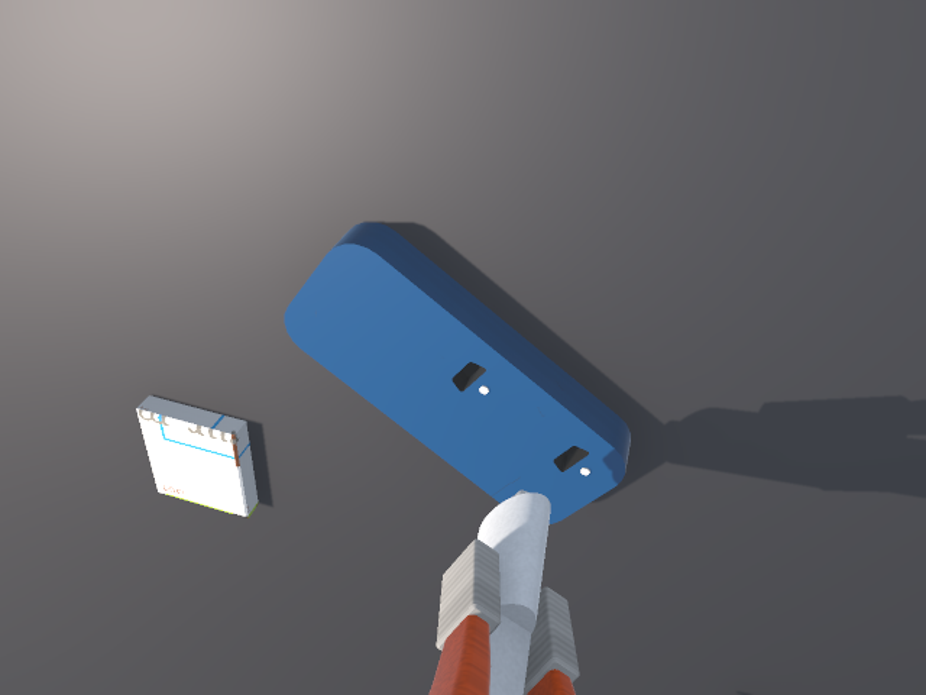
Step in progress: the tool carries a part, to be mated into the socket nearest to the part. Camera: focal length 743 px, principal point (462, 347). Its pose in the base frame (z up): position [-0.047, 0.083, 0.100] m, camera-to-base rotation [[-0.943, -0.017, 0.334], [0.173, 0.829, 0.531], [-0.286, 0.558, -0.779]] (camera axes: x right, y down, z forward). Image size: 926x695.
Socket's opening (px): (569, 458)
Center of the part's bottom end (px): (517, 502)
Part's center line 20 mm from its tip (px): (503, 579)
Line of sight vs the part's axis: 45°
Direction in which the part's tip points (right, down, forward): [0.19, -0.53, 0.83]
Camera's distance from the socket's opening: 17.1 cm
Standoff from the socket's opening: 1.9 cm
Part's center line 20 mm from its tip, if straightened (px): (492, 580)
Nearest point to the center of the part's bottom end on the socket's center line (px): (553, 520)
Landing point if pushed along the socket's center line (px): (536, 441)
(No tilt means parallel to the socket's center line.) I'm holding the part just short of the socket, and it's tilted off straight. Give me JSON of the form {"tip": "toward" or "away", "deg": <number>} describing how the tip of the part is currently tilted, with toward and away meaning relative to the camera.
{"tip": "away", "deg": 4}
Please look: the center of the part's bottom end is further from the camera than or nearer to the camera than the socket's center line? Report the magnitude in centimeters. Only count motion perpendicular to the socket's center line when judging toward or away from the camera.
0.2 cm nearer
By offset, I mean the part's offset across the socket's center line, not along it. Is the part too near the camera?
Yes
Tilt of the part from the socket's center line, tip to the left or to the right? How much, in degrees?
5° left
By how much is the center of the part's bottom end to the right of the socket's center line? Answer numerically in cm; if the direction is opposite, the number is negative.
-0.8
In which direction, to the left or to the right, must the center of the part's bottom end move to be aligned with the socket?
Right
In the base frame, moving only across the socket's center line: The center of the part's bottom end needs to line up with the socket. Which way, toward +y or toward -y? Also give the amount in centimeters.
0.5 cm +y
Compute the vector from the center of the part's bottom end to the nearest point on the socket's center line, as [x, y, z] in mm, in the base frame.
[-7.0, 4.5, 0.0]
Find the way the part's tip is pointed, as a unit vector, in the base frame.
[0.11, 0.03, -0.99]
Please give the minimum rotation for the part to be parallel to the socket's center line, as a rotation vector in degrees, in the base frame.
[-2, 6, 0]
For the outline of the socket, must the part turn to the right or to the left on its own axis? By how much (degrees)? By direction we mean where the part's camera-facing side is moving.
2° right
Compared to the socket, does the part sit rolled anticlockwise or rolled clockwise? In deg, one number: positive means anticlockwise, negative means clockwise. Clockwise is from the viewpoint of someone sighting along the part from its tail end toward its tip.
2
